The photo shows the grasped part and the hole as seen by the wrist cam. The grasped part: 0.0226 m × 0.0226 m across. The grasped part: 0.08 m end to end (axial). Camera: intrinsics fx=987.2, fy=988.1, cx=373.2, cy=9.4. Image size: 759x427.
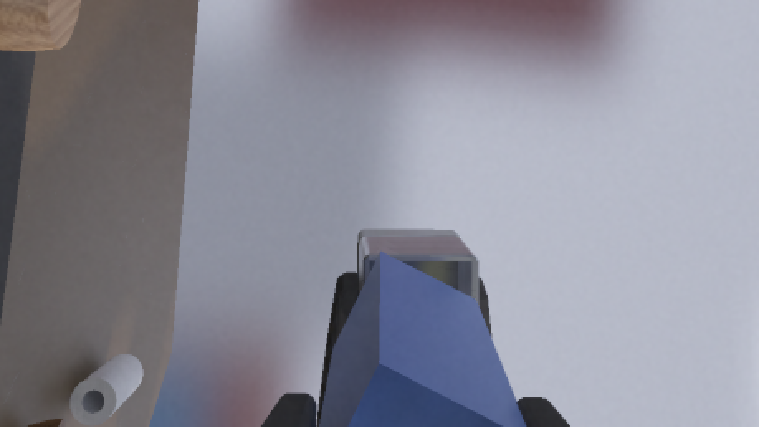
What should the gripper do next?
Tilt the grasped part's tail end 3 degrees right, pivoting on its tip. Turn it 26 degrees counterclockwise, as seen from its tail end. Move the grasped part 4.8 mm right and 1.4 mm down in the image. Then slide it straight in.
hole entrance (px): (420, 313)
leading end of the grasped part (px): (404, 323)
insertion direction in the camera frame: [-0.05, 0.06, 1.00]
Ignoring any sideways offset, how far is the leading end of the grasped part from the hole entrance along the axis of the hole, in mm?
Unclear when looking along the axis: roughly 11 to 35 mm. A side view would help.
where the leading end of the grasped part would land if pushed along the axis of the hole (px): (399, 307)
